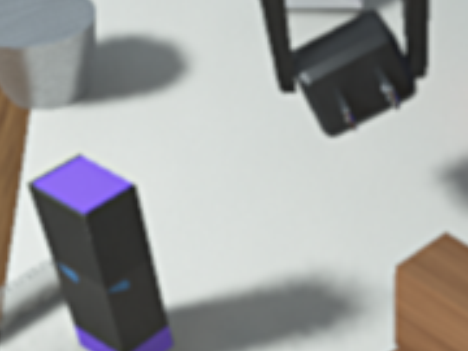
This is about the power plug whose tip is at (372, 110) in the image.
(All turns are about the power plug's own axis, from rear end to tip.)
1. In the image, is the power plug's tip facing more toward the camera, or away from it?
toward
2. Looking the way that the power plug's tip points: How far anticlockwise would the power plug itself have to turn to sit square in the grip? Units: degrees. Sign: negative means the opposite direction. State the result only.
20.9
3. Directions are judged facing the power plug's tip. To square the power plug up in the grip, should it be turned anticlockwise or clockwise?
clockwise
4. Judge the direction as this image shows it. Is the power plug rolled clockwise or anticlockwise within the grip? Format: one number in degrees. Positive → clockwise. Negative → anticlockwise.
-20.9
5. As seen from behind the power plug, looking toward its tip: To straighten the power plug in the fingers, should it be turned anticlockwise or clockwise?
anticlockwise
